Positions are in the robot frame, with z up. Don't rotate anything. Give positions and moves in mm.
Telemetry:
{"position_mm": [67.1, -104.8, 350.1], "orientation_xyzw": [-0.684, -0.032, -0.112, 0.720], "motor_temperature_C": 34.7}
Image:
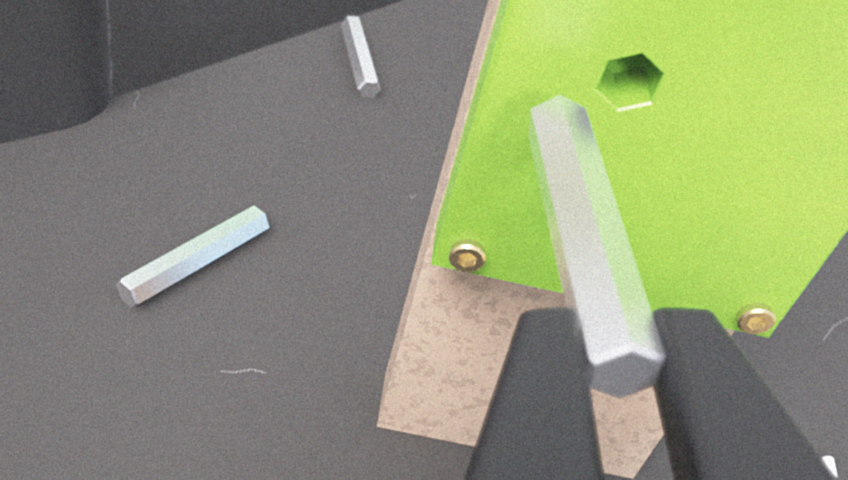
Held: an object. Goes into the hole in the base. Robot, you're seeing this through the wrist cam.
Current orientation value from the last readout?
[-0.684, -0.032, -0.112, 0.720]
